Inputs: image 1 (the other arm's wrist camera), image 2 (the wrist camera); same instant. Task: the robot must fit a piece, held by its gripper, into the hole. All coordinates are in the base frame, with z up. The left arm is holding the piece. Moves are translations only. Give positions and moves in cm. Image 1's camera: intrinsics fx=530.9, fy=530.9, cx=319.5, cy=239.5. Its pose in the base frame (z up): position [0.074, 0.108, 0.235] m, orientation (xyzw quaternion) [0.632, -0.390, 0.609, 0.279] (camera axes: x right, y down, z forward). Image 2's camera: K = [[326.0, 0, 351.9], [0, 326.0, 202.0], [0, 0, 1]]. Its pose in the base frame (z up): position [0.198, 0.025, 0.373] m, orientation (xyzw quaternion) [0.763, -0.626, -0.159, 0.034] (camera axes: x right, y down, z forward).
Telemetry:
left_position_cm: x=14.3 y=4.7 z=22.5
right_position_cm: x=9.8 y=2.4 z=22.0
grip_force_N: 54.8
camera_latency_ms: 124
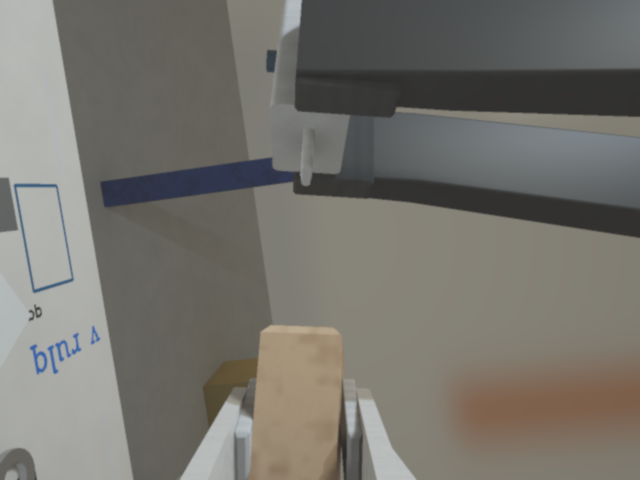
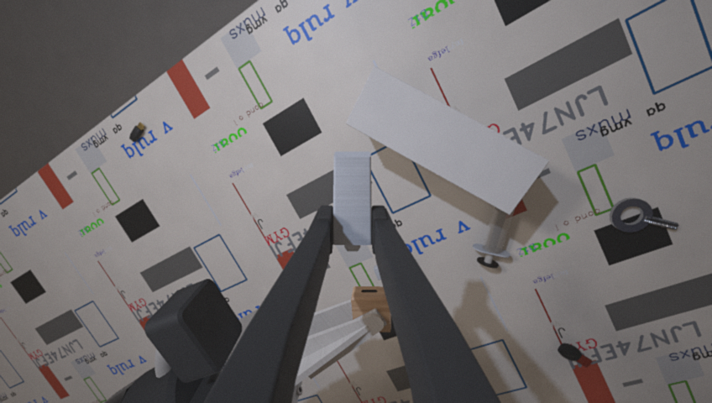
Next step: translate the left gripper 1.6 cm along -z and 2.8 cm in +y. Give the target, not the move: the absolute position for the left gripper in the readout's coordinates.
x=14.3 y=7.5 z=20.9

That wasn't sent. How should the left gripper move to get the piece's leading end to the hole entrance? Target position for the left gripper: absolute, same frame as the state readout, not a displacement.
x=12.2 y=3.5 z=22.2

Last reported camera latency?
124 ms
